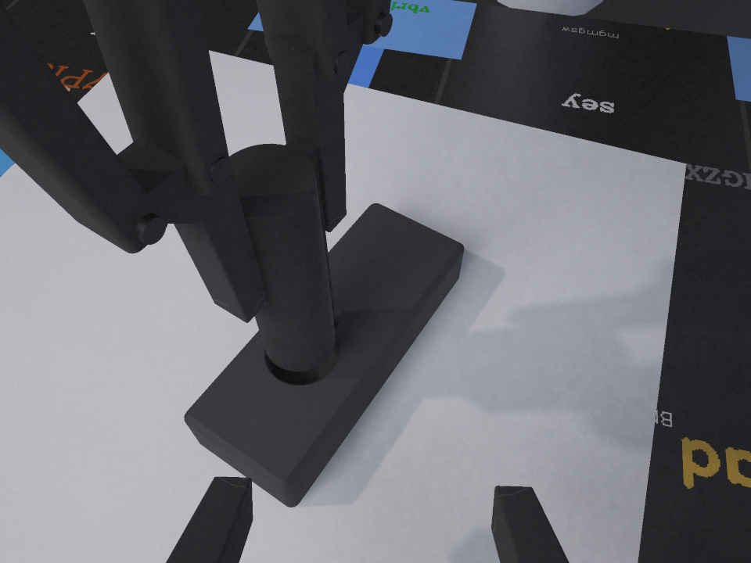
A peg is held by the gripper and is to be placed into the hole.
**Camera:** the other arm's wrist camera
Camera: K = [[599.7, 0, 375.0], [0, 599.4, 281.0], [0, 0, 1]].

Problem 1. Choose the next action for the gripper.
It's lined up and straight, so slide it straight in.
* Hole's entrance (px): (302, 351)
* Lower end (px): (300, 339)
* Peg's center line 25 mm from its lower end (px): (289, 291)
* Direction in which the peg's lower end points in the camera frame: [0.01, 0.58, 0.82]
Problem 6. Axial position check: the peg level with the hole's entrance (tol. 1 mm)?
No
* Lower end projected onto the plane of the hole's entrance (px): (302, 350)
